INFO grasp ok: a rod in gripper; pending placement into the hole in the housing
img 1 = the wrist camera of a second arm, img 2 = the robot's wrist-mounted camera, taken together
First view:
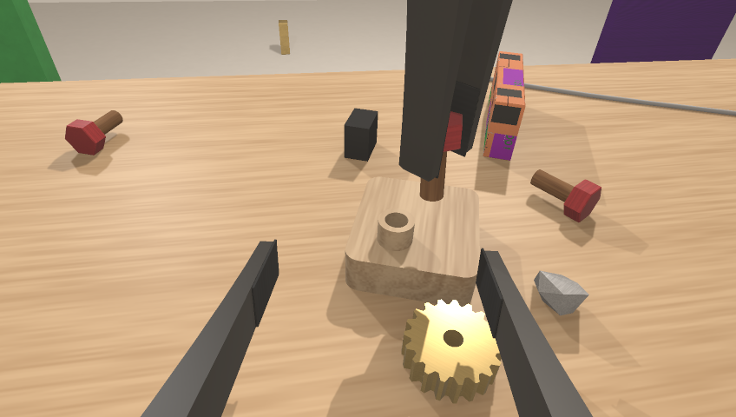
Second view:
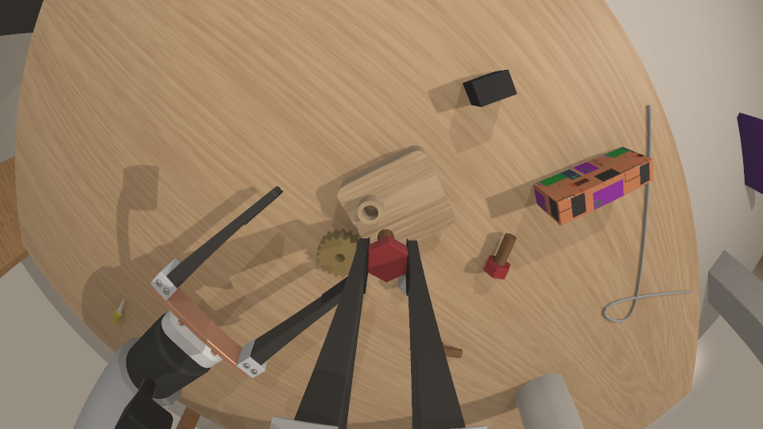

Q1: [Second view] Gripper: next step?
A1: Swing the rod's rear end 2 degrees left and 6 degrees farther from the camera, pivoting on its tip. Shift the rod 10.7 mm left and 8.8 mm closer to the camera. Then push it straight in.
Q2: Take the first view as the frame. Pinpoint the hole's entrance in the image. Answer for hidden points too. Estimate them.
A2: (396,219)
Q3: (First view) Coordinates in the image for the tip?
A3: (431,195)
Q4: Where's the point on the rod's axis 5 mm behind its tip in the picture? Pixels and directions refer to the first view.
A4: (432,184)
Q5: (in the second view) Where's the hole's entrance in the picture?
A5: (370,213)
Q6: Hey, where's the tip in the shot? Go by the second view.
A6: (385,236)
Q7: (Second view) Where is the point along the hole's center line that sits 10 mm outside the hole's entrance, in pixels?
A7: (369,220)
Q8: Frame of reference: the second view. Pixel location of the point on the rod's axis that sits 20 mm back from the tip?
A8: (386,251)
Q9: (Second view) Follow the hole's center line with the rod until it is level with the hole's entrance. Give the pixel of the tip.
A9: (386,227)
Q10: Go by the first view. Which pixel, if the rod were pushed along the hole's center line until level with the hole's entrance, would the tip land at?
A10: (428,218)
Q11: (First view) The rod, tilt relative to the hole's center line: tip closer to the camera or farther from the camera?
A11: Closer
